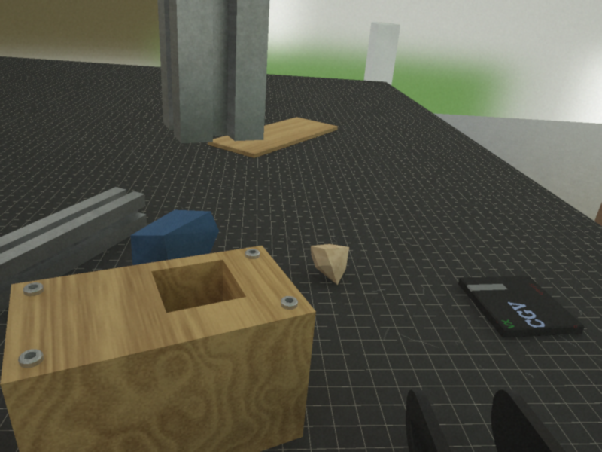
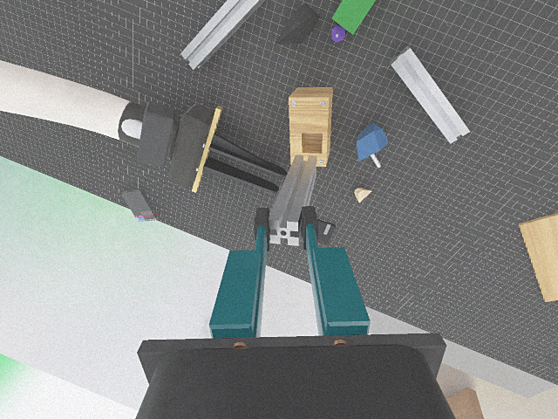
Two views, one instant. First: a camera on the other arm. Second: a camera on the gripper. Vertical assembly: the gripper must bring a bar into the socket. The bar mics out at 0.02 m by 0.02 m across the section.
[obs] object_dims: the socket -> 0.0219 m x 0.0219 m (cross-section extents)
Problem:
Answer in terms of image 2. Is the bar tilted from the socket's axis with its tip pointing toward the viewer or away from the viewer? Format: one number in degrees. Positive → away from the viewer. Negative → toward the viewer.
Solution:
0
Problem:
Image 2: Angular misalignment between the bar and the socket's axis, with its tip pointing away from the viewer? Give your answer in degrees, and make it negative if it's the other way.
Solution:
0
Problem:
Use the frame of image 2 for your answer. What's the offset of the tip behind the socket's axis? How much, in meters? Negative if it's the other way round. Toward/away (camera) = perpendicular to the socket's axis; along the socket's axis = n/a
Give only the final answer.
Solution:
0.0045
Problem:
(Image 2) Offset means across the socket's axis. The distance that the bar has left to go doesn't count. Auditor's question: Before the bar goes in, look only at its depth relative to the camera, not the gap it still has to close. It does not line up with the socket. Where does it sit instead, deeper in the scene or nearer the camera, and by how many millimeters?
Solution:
Deeper in the scene, 4.5 mm
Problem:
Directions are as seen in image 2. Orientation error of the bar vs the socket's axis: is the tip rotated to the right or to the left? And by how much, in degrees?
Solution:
left, 1°
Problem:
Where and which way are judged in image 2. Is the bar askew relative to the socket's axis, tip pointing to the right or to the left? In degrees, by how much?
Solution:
left, 1°
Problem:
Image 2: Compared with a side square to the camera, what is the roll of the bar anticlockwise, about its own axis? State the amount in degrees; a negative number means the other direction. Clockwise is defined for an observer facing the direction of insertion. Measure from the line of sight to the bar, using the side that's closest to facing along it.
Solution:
17
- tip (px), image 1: (211, 131)
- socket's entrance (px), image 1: (197, 283)
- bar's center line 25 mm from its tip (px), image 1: (211, 22)
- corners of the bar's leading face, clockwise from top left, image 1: (163, 122), (236, 121), (263, 139), (181, 143)
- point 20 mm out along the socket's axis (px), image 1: (195, 220)
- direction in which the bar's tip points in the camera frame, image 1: [-0.08, 0.90, 0.43]
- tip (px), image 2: (306, 165)
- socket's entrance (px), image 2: (311, 143)
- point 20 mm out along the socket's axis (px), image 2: (309, 150)
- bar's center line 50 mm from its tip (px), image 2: (297, 191)
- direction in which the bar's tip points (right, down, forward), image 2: [0.22, -0.56, 0.80]
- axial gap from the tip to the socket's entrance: 0.0439 m
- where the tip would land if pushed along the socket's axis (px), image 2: (312, 147)
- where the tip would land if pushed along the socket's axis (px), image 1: (213, 279)
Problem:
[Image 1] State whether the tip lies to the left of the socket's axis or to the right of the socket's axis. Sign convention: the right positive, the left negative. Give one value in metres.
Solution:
0.0046
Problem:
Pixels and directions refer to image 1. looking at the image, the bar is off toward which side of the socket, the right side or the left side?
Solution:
the right side
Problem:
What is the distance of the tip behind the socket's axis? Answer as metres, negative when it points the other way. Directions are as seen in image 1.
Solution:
0.0019
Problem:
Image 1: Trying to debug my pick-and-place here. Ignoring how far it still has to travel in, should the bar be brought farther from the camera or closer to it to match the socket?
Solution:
Closer
